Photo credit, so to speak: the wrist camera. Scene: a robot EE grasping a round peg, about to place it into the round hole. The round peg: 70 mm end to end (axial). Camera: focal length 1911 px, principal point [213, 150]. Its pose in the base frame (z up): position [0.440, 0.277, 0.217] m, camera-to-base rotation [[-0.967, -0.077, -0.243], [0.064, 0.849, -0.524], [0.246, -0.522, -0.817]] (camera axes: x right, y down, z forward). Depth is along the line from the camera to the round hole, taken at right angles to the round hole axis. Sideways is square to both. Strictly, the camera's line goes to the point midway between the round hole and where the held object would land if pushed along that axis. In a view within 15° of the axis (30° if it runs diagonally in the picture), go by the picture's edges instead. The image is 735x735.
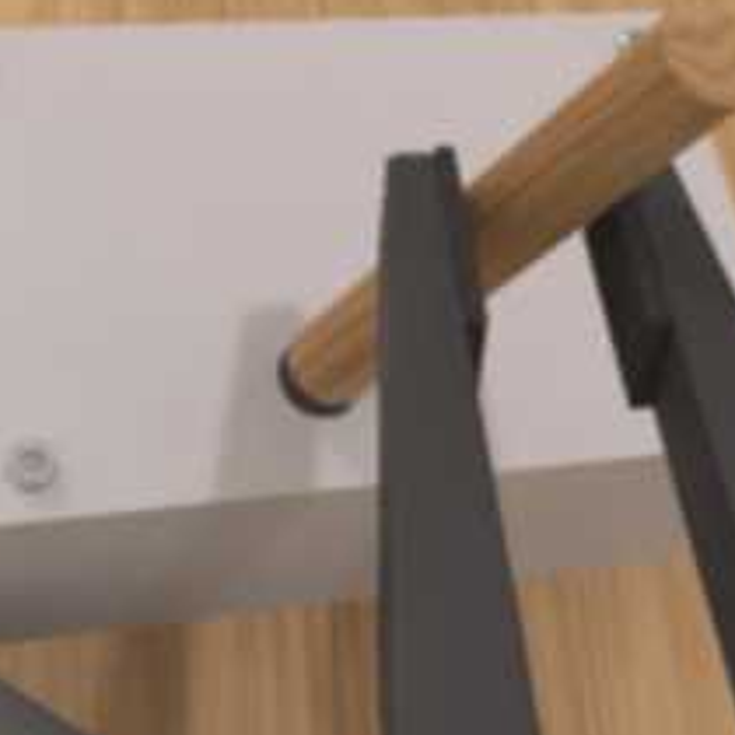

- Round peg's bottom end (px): [328, 362]
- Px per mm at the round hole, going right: 9.4
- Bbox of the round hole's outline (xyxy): [277, 337, 362, 418]

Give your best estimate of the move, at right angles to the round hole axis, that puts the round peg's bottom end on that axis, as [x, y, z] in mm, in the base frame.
[-0.2, 0.0, 0.0]

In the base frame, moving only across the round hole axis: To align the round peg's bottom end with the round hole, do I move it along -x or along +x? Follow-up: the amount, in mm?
0.2 mm -x
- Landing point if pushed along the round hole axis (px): [318, 377]

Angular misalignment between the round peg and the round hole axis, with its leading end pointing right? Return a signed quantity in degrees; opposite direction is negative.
-9

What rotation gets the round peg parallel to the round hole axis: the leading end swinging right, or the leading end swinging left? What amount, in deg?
9 degrees right
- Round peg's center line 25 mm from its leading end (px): [437, 275]

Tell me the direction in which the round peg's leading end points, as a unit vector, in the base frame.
[0.12, -0.10, -0.99]
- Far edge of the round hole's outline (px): [341, 346]
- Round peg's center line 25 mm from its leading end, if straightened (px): [406, 248]
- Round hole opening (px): [320, 377]
